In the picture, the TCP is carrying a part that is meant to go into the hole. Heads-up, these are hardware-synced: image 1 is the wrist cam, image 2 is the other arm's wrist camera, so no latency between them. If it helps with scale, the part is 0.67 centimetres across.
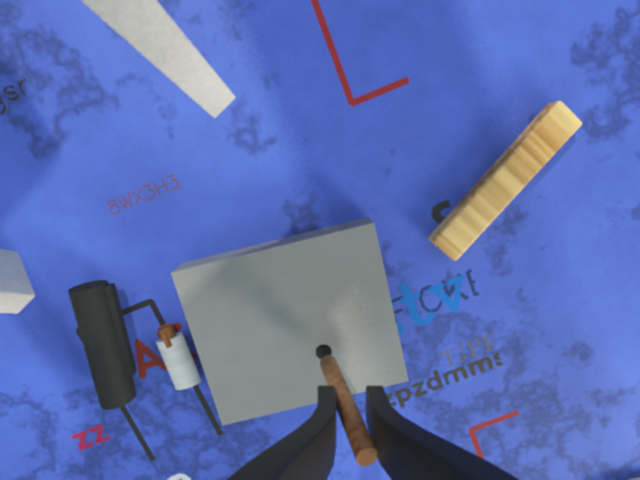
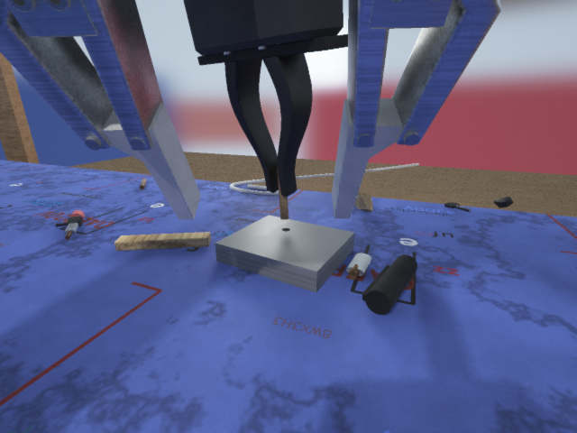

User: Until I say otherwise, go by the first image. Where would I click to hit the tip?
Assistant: x=328, y=362

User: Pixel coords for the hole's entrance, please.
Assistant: x=323, y=352

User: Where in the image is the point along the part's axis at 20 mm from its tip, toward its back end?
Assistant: x=342, y=396

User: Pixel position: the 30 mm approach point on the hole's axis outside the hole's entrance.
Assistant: x=327, y=394

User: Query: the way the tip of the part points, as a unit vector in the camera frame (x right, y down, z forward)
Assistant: [-0.22, -0.30, 0.93]

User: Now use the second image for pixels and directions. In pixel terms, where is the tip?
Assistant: x=284, y=219

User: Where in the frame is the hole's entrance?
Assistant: x=286, y=229

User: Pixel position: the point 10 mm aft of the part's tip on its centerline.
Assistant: x=283, y=206

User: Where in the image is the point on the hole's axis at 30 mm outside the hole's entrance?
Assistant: x=285, y=193

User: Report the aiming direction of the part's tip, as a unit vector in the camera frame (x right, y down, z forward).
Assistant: [0.07, 0.99, 0.13]

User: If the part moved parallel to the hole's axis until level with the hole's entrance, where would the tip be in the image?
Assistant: x=284, y=229

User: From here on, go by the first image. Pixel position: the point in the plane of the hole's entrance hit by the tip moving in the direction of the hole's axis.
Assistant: x=326, y=352

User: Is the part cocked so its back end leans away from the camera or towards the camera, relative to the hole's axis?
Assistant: Away

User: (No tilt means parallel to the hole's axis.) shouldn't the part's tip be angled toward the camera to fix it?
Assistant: no

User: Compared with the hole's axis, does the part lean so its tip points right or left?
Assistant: Left

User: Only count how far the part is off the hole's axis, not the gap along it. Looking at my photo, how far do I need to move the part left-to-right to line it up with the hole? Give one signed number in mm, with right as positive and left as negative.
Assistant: -1 mm

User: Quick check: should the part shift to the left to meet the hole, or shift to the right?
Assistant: It should shift to the left.

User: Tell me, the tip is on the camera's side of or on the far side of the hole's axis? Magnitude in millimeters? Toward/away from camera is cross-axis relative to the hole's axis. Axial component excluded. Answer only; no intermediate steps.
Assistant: 0 mm

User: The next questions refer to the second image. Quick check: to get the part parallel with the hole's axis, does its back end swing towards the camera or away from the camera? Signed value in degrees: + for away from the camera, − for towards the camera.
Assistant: -12

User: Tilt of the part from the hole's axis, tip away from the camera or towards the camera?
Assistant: Towards
